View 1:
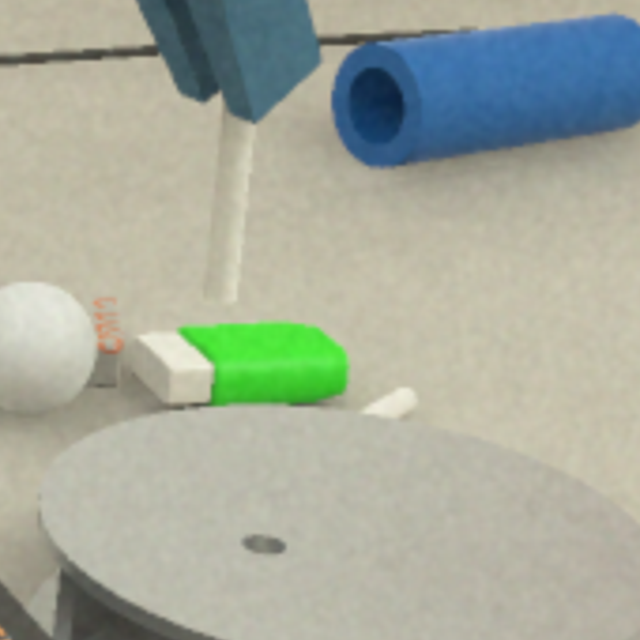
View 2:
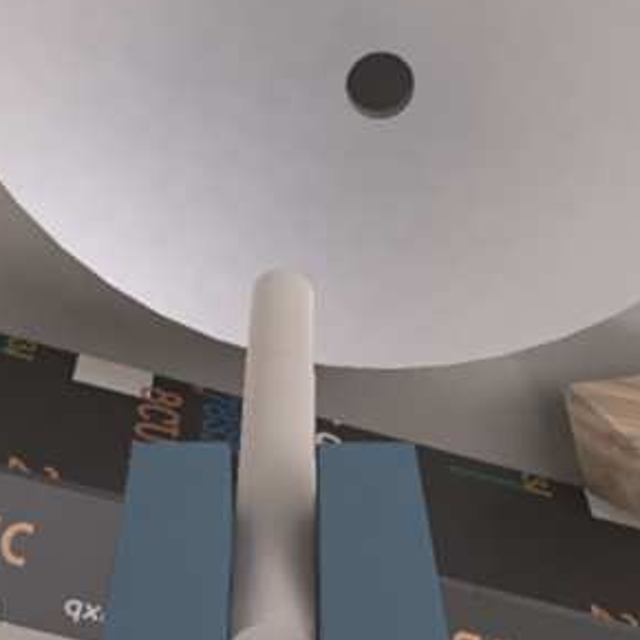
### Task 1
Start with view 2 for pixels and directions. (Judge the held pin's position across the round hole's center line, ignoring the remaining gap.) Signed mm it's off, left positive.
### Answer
9.8 mm
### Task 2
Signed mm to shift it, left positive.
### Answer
-9.8 mm
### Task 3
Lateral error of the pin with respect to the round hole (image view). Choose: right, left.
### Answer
Left
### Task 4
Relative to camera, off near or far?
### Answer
Far
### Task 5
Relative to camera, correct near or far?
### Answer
Near
